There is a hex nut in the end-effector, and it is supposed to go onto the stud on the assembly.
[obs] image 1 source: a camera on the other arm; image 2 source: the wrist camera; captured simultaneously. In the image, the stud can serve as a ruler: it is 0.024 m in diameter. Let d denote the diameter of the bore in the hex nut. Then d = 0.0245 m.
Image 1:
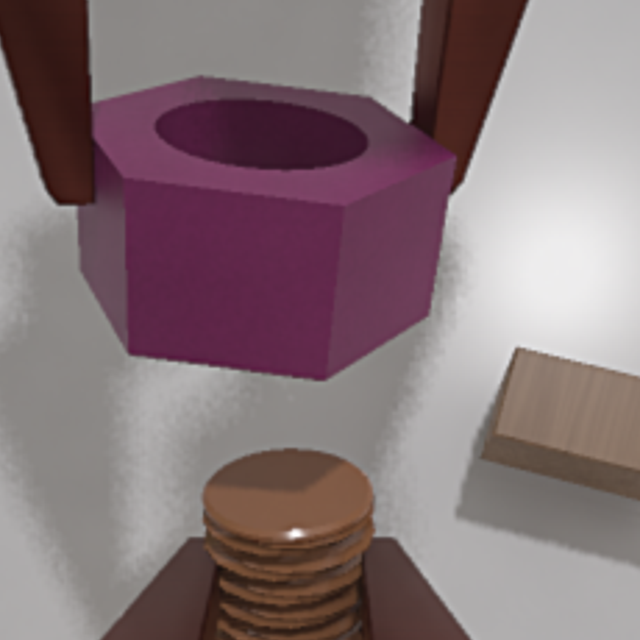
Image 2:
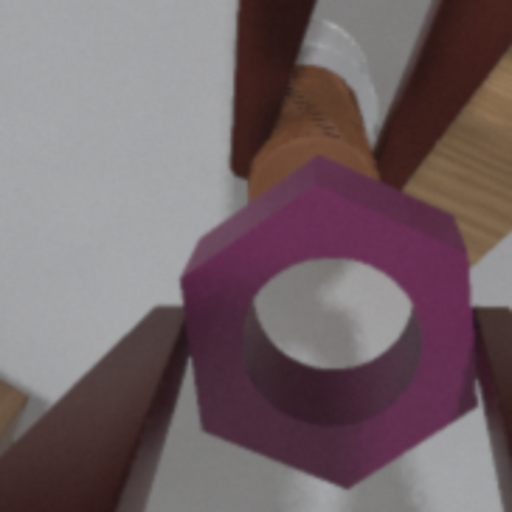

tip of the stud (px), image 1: (287, 487)
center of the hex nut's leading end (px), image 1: (253, 295)
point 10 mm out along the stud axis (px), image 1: (285, 420)
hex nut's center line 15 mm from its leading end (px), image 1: (260, 178)
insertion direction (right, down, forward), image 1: [0.01, 0.86, 0.52]
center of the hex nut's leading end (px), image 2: (333, 295)
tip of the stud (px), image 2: (314, 201)
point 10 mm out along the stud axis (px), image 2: (316, 223)
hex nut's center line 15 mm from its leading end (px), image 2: (332, 330)
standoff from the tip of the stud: 25 mm
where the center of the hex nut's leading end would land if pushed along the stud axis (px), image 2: (325, 231)
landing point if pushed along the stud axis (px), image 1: (262, 469)
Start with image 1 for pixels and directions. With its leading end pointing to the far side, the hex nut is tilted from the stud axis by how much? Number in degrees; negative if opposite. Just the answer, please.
6
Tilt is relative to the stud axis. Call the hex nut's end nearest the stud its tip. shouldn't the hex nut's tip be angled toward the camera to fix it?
yes
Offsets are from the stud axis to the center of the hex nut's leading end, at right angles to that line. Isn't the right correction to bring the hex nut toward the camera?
Yes
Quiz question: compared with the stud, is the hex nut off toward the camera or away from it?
Away from it
